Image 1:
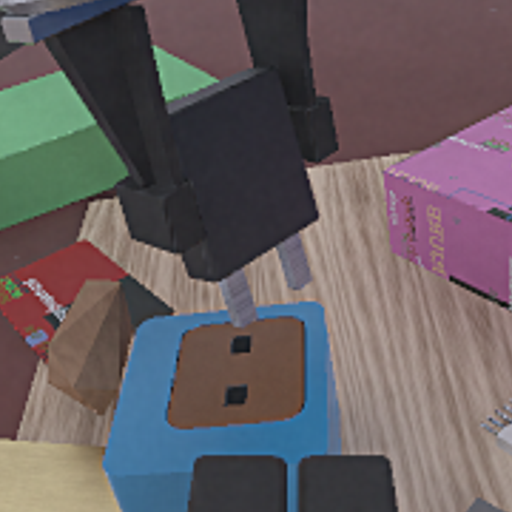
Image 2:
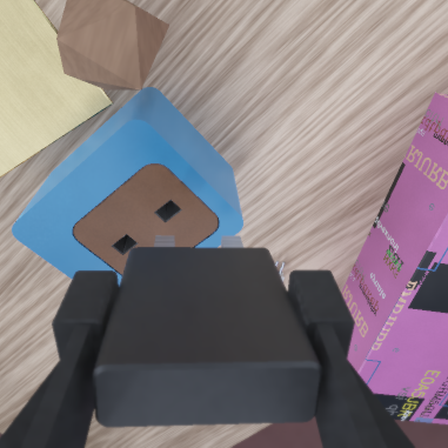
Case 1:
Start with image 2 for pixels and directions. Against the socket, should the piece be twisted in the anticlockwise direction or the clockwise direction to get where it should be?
anticlockwise

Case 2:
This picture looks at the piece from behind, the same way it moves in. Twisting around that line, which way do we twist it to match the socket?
Counterclockwise.

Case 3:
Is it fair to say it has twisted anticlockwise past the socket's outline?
No

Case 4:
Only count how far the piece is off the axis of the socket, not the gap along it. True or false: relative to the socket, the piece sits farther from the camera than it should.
False

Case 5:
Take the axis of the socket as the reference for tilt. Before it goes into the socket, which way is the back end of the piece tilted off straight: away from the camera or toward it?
The back end is tilted 11° toward the camera.

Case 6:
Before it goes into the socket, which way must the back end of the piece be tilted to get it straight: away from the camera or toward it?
The back end must be tilted 11° away from the camera.

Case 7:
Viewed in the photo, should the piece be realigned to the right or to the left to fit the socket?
Left

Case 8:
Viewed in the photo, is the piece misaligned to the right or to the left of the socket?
Right
